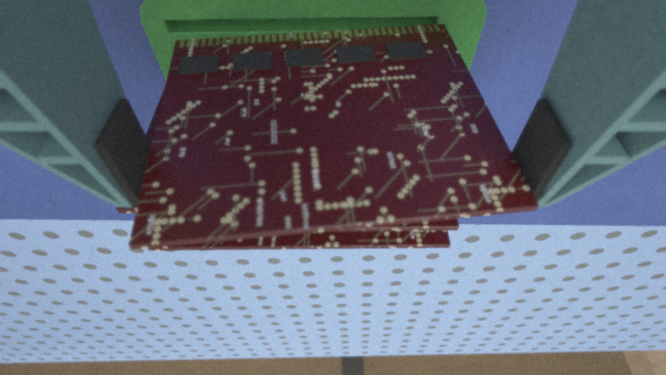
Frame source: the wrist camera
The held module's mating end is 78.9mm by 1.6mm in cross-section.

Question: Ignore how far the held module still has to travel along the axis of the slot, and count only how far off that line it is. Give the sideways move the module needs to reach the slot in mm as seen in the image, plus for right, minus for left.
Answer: -3.6 mm

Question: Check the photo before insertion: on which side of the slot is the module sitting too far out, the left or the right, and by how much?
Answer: The right, 3.6 mm

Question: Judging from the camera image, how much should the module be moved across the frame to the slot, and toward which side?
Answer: 3.6 mm toward the left

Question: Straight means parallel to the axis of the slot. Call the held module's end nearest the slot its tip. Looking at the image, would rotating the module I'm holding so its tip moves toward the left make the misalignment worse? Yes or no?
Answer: Yes
